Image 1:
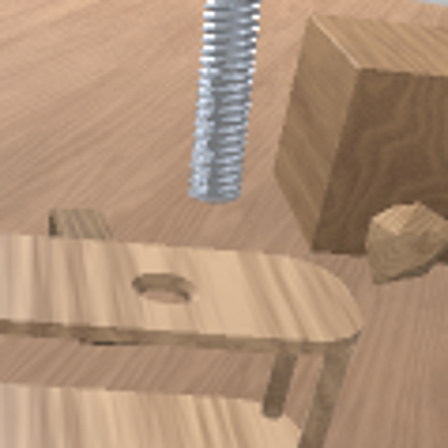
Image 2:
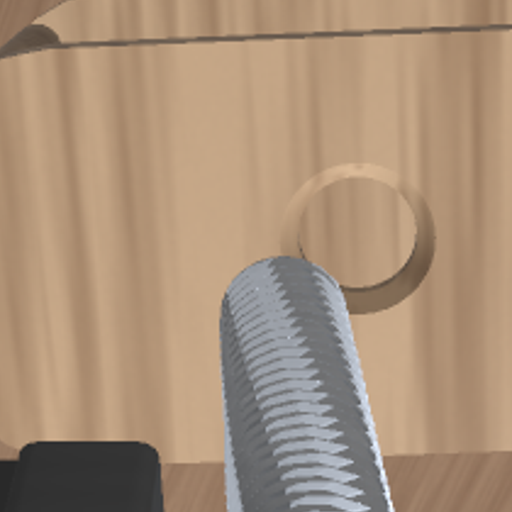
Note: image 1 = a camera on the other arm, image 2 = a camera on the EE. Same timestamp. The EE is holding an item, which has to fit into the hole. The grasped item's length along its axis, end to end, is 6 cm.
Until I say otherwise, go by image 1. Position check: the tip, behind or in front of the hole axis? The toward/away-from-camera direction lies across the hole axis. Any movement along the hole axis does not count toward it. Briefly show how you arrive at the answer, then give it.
Image 1: tip at (214, 195), hole at (165, 288)
Image 2: tip at (282, 313), hole at (357, 240)
Let g be the gap along the axis, d the offset away from image 1's camera, and s the offset to the right in image 1
s ≈ 5.8 mm
In image 1 it looks 18.1 mm out along the axis: 0.91 g + 0.42 d - 0.01 s = 18.1
In image 2 it looks 5.5 mm out along the axis: 0.27 g + 0.94 d - 0.2 s = 5.5
Solving: g = 19.2 mm, d = 1.6 mm
So: behind
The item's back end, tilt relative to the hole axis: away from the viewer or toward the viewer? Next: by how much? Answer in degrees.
3 deg away
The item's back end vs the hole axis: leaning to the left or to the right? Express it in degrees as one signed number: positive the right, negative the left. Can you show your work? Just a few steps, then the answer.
Tip at (214, 195)
30 mm back along its center line: (231, 19)
If it were straight, that would be at (248, 22)
The difference has a component of 16.8 px to the left
At about 5.93 px/mm, that's 16.8 / 5.93 = 2.8 mm
Its back end leans asin(2.8 / 30) = 5° that way, so its tip points to the right
So: -5
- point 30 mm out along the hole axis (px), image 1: (193, 135)
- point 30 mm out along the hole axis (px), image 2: (360, 353)
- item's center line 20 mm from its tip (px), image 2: (297, 424)
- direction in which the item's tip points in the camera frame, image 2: [-0.08, -0.43, 0.90]
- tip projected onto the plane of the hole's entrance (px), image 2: (289, 245)
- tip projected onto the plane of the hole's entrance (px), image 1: (195, 289)
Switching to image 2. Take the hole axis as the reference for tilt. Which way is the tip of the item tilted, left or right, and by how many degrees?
Left, 5 degrees
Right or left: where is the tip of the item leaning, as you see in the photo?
left
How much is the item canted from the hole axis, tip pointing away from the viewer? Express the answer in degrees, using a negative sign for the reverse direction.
-4
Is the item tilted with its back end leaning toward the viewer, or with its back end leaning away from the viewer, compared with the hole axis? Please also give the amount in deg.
4 deg away
